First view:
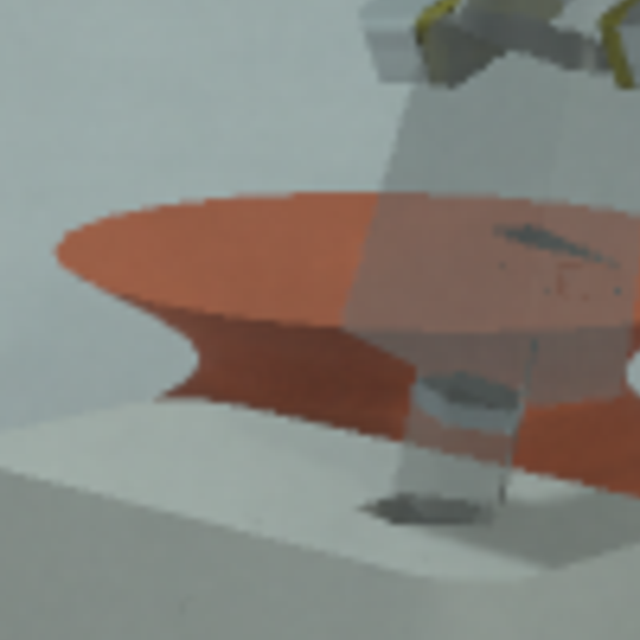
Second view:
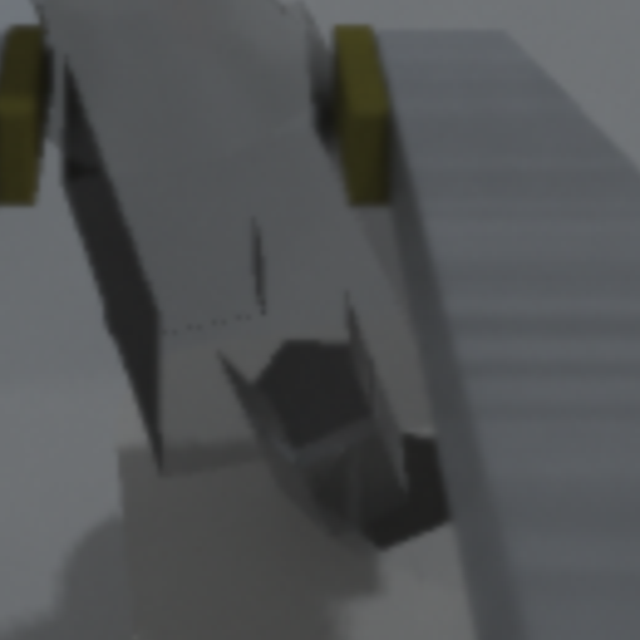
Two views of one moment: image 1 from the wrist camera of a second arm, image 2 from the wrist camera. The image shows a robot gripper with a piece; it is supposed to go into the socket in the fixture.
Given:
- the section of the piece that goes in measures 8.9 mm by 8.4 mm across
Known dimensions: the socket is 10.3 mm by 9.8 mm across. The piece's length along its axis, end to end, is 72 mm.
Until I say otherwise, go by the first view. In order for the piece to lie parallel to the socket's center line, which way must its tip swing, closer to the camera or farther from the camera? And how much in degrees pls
4° closer

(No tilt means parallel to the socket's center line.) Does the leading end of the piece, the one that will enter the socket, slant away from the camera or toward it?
away

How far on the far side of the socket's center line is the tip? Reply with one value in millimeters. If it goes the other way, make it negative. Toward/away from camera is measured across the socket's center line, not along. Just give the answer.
-2.0

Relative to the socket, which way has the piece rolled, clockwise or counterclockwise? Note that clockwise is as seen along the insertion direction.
Clockwise

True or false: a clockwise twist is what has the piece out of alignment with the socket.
True

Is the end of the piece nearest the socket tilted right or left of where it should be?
left

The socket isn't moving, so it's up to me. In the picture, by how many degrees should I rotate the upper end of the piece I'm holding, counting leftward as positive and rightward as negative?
10°

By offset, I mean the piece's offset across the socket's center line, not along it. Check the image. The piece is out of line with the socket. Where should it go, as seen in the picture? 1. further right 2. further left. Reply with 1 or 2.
2
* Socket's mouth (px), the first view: (422, 510)
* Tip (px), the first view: (450, 505)
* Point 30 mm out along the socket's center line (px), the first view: (433, 127)
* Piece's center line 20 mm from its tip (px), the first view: (502, 260)
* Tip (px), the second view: (349, 480)
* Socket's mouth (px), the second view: (395, 484)
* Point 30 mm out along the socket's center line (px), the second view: (354, 140)
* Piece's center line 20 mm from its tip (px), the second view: (265, 281)
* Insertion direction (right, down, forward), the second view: [0.16, 0.83, 0.54]
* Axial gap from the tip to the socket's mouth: 0.9 mm
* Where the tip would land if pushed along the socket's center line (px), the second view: (350, 489)
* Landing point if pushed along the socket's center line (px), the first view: (449, 517)

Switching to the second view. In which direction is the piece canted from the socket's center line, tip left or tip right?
Right
